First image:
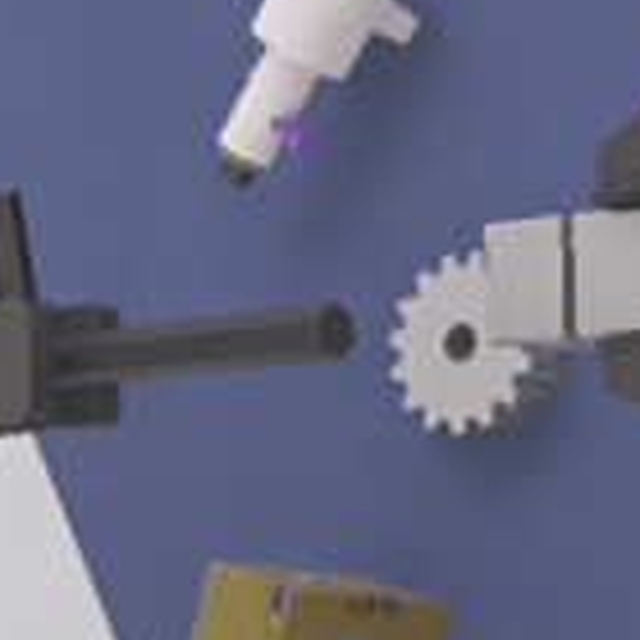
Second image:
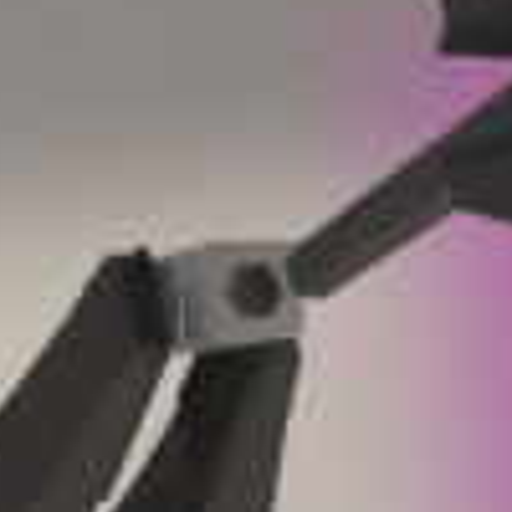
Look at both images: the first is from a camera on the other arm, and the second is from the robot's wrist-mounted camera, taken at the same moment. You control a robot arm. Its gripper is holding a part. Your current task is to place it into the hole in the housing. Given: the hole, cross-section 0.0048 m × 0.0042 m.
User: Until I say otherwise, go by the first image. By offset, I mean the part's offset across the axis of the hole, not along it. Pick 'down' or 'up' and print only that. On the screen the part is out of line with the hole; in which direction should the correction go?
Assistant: up

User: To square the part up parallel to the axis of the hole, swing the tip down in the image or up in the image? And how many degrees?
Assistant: down, 1.0 degrees

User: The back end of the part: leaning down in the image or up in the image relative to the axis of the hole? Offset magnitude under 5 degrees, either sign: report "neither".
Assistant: neither

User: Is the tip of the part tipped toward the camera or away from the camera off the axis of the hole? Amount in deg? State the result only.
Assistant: toward, 9.0 degrees

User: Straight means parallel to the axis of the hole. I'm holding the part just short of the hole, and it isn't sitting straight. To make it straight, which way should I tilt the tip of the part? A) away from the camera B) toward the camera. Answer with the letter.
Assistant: A
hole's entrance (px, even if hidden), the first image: [520, 288]
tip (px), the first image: [336, 330]
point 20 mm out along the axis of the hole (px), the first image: [308, 308]
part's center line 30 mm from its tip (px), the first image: [116, 355]
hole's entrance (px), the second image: [255, 289]
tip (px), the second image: [308, 272]
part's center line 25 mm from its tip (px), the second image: [443, 177]
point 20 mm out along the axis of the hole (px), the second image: [347, 268]
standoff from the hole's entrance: 17.1 mm
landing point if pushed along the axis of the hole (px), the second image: [233, 290]
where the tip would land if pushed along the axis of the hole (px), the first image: [520, 315]
